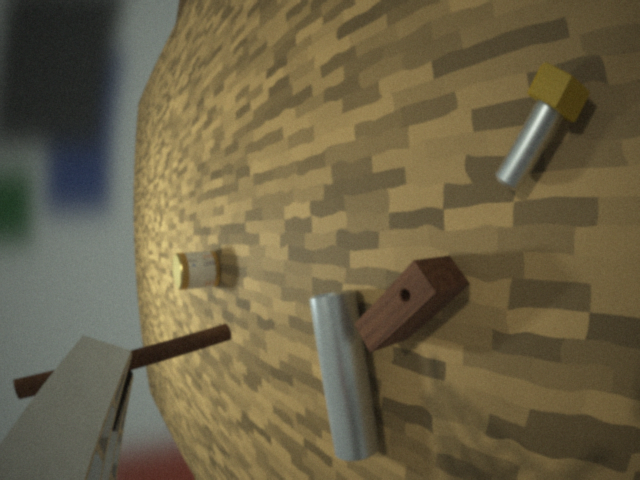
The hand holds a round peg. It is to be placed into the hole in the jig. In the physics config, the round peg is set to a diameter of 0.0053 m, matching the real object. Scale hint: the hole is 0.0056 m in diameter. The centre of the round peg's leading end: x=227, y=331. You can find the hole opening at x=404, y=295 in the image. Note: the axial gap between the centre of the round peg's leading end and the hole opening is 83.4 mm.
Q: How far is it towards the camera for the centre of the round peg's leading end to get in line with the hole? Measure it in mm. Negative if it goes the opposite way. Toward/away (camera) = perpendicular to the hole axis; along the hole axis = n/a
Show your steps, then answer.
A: Leading end at x=227, y=331, hole at x=404, y=295
Gap along the axis ≈ 83.4 mm
Pushed straight in, it lands at x=405, y=296
Its miss has a component of 0.9 px closer to the camera
Scale that way ≈ 1.69 px/mm
Offset = 0.9 / 1.69 = 0.5 mm
Answer: -0.5

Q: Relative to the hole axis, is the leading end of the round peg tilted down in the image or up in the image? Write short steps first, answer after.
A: Leading end at x=227, y=331
50 mm back along its center line: x=67, y=377
If it were straight, that would be at x=62, y=352
The difference has a component of 25.0 px down in the image
At about 3.78 px/mm, that's 25.0 / 3.78 = 6.6 mm
Its back end leans asin(6.6 / 50) = 8° that way, so its leading end points up in the image
Answer: up

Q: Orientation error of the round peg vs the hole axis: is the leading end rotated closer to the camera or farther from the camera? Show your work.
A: If it were straight, the round peg would be seen about 70° from end-on
It's seen about 66° from end-on
Its back end leans 70 - 66 = 4° closer to the camera, so its leading end points farther from the camera
Answer: farther
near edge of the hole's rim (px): x=409, y=294
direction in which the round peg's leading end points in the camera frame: [0.74, -0.15, 0.66]
